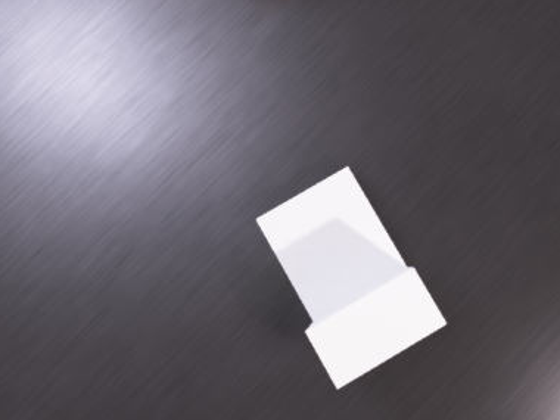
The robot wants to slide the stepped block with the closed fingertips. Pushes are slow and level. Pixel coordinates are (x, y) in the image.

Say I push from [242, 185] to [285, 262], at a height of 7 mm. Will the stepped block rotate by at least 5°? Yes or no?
Yes
